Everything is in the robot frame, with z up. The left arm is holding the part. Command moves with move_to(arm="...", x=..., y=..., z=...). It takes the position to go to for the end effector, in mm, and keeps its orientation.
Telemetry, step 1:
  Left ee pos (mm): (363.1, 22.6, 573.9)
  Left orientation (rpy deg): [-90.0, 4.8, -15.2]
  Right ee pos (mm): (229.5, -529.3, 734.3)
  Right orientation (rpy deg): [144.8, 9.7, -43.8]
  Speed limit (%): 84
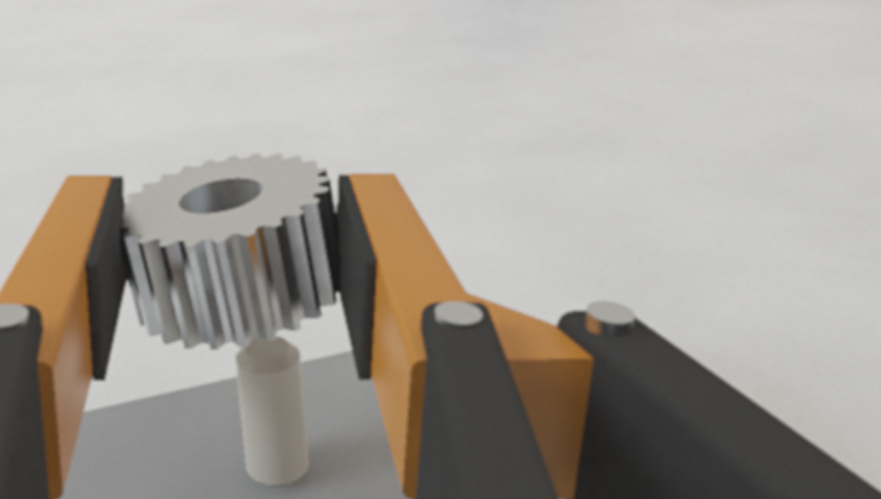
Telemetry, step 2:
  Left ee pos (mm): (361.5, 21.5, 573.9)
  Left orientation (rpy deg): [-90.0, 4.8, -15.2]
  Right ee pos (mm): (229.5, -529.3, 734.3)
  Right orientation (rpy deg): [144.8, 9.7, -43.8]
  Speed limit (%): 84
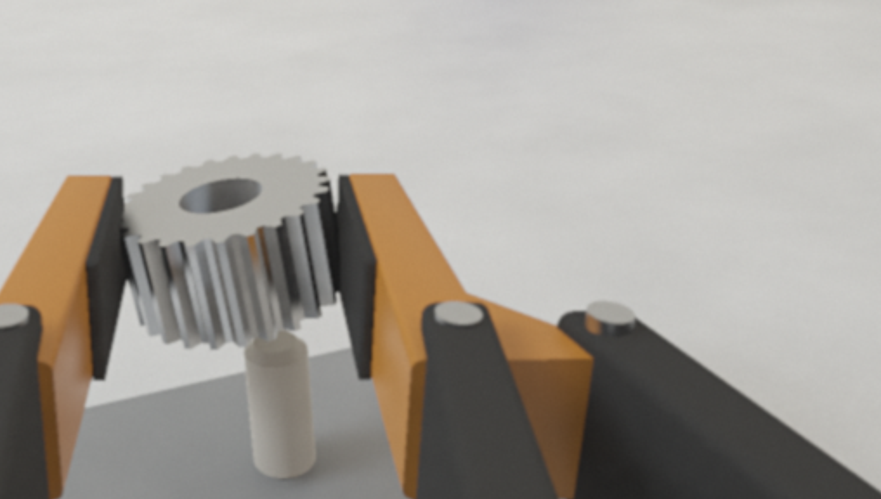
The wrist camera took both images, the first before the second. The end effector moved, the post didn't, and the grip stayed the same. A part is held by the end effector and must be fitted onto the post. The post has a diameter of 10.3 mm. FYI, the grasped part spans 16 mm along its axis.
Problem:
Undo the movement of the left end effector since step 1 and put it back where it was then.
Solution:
move_to(arm="left", x=363.1, y=22.6, z=573.9)
